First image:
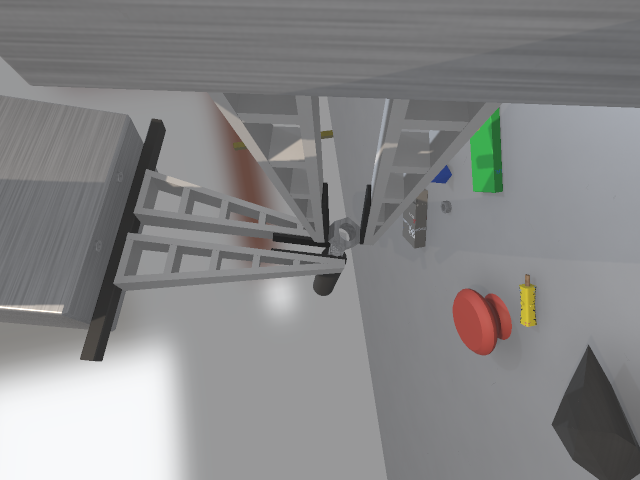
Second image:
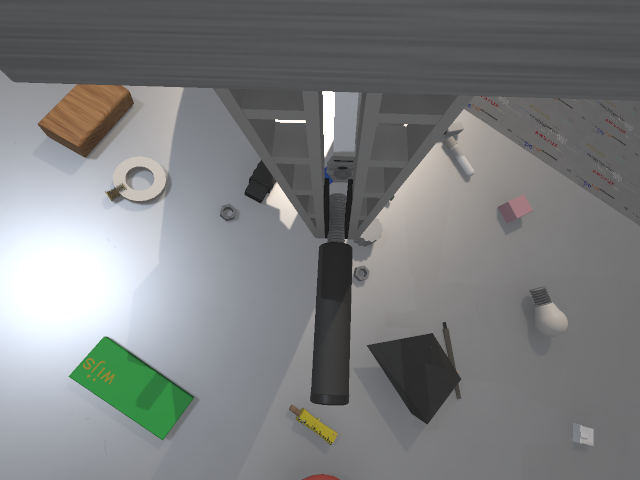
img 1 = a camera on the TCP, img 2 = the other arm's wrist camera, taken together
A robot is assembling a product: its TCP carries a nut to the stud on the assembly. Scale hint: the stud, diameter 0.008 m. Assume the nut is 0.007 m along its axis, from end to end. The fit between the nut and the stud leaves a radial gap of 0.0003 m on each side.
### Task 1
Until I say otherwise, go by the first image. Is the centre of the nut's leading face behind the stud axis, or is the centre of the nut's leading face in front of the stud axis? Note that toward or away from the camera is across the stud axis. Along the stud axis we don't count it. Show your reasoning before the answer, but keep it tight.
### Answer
The first image: leading end at (341, 237), stud at (339, 242)
The second image: leading end at (342, 173), stud at (337, 196)
Let g be the gap along the axis, d the offset away from the first image's camera, and s the offset to the right in the first image
s ≈ -0.3 mm
In the first image it looks 2.5 mm out along the axis: 0.38 g + 0.92 d = 2.5
In the second image it looks 10.5 mm out along the axis: 0.91 g - 0.11 d - 0.4 s = 10.5
Solving: g = 11.2 mm, d = -1.9 mm
Answer: In front
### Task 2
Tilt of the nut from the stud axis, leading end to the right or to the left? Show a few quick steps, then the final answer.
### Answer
Leading end at (341, 237)
10 mm back along its center line: (350, 229)
If it were straight, that would be at (344, 228)
The difference has a component of 6.4 px to the right
At about 2.3 px/mm, that's 6.4 / 2.3 = 2.8 mm
Its back end leans asin(2.8 / 10) = 16° that way, so its leading end points to the left
Answer: Left
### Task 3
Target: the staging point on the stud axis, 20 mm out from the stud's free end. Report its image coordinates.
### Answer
(345, 226)
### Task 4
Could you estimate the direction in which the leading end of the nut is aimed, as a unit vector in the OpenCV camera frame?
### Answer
[-0.39, 0.32, 0.86]
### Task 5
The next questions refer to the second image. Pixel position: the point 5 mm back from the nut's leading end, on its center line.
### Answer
(342, 165)
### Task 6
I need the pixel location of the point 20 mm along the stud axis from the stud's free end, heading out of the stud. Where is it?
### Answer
(339, 157)
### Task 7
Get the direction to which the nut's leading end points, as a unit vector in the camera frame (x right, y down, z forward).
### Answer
[-0.04, 0.83, -0.56]
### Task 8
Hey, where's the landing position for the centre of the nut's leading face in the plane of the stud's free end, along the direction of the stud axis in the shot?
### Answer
(341, 195)
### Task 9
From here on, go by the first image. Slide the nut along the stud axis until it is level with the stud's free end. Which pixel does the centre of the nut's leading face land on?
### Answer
(337, 245)
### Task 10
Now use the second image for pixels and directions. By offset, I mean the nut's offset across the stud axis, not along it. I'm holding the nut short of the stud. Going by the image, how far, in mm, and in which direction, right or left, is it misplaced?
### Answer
1.7 mm, right
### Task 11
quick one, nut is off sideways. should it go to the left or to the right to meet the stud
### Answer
to the left
